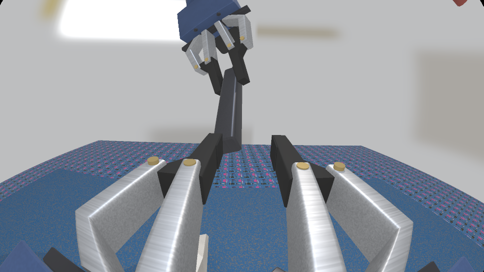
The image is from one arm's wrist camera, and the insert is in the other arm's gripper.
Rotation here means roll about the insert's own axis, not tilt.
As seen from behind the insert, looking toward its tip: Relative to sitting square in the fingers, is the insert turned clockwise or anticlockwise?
anticlockwise
